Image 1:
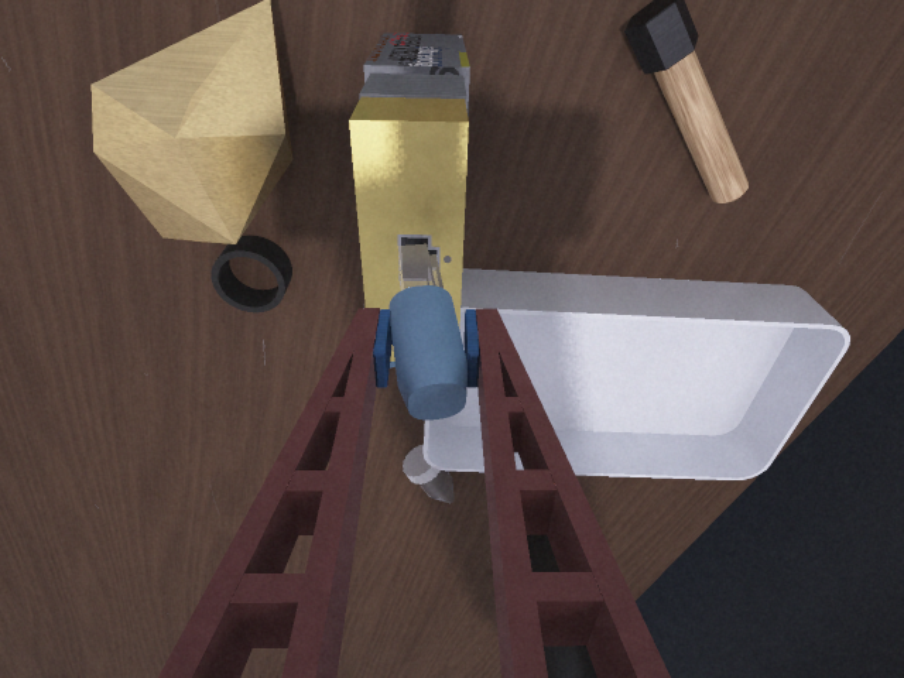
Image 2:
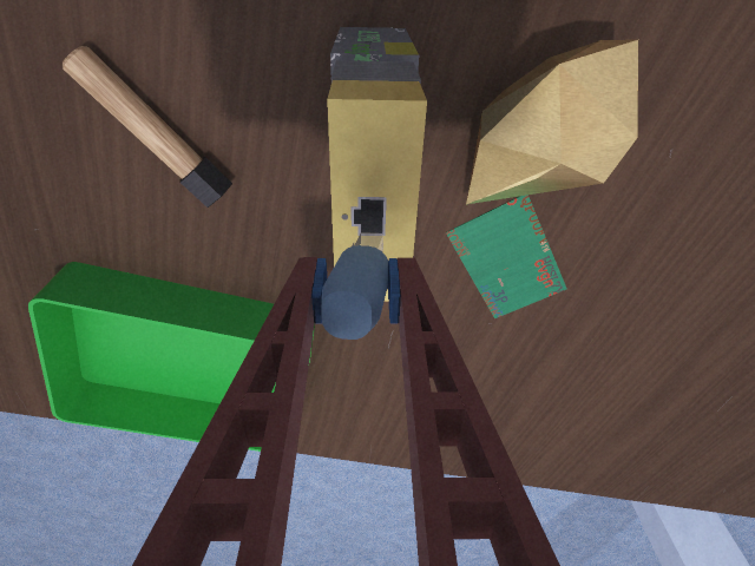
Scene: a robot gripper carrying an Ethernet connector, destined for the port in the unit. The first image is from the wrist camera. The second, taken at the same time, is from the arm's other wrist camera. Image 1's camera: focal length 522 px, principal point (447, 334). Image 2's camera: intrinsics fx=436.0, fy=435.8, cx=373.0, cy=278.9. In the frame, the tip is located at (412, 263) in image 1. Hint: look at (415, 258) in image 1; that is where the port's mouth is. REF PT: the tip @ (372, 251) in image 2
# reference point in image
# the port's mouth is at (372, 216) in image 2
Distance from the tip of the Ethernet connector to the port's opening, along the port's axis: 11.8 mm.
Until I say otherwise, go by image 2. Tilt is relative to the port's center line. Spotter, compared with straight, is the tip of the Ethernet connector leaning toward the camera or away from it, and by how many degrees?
Away from the camera, 12.3°
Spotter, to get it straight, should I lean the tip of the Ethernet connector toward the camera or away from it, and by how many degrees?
Toward the camera, 12.3°
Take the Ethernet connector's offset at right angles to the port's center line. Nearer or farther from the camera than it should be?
farther
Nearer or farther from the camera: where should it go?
nearer
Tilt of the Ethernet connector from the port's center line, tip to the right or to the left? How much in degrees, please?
right, 8.4°
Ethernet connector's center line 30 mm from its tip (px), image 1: (430, 362)
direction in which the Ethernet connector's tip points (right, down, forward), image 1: [-0.16, -0.74, 0.65]
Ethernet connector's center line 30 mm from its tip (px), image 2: (354, 296)
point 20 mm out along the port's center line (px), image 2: (372, 252)
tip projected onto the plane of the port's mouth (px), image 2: (371, 230)
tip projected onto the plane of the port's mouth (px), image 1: (414, 240)
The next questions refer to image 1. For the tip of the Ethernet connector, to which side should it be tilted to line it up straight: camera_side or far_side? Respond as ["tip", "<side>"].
["tip", "far_side"]
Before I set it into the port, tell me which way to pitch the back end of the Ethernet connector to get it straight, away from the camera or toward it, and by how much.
Toward the camera by 11.2°
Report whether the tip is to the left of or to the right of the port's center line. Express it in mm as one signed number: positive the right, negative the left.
-0.4
